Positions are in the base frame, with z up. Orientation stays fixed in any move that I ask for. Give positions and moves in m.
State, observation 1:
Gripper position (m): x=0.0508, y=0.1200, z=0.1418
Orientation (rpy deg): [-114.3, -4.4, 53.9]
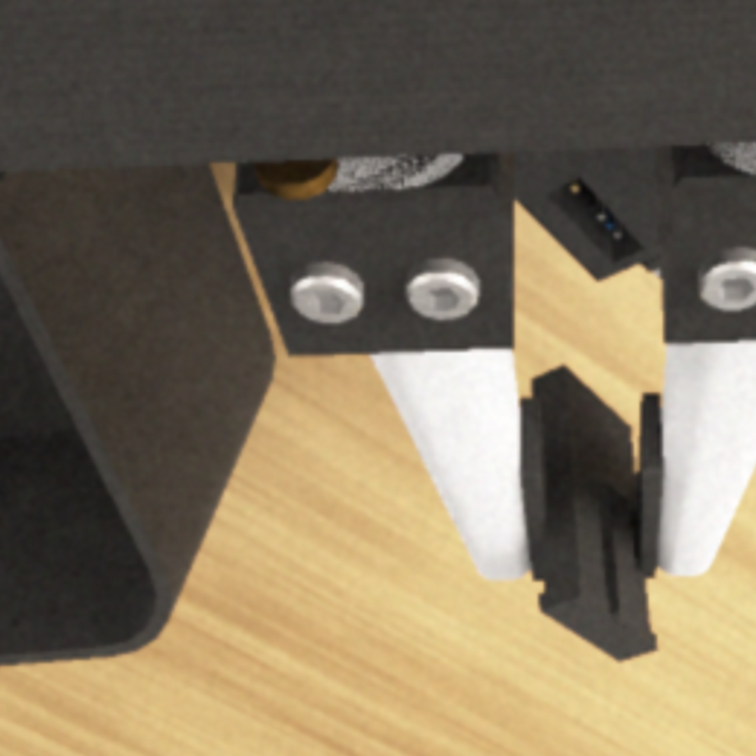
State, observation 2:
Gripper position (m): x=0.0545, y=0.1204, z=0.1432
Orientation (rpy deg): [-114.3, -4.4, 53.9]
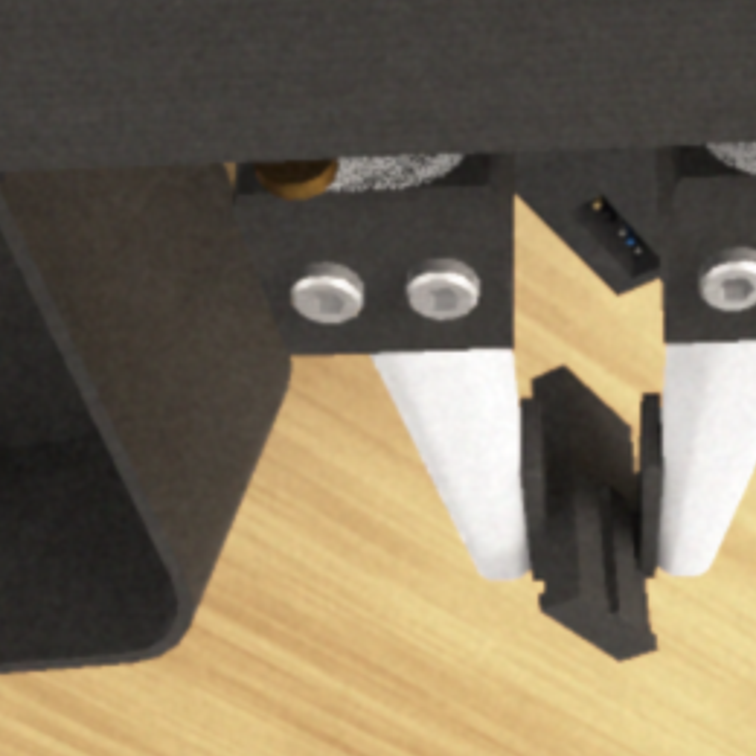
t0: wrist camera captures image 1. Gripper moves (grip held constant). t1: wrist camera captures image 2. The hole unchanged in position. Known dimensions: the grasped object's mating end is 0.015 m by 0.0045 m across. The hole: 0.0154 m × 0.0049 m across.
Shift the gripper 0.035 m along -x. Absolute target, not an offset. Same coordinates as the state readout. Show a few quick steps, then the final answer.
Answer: Now at x=0.0545, y=0.1204, z=0.1432
Move by x=-0.0350, y=0.0000, z=0.0000
x: 0.0545 - 0.0350 = 0.0195
y: 0.1204 + 0.0000 = 0.1204
z: 0.1432 + 0.0000 = 0.1432
=> x=0.0195, y=0.1204, z=0.1432

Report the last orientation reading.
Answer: [-114.3, -4.4, 53.9]

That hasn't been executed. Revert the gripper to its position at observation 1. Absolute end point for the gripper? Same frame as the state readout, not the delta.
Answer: x=0.0508, y=0.1200, z=0.1418
